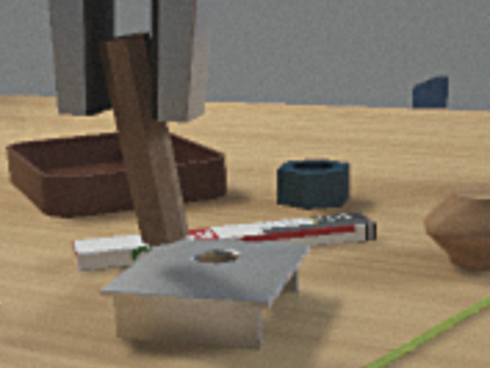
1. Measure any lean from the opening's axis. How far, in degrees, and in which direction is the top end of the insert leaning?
8.3° to the left
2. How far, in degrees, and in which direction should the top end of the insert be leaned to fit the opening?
8.3° to the right
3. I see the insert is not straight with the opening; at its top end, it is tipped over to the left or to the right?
It is tipped to the left.
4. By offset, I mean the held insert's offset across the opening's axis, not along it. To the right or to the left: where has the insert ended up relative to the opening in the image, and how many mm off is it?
To the left, 16.4 mm
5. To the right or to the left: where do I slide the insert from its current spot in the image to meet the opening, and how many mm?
To the right, 16.4 mm
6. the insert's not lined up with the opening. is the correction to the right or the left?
to the right
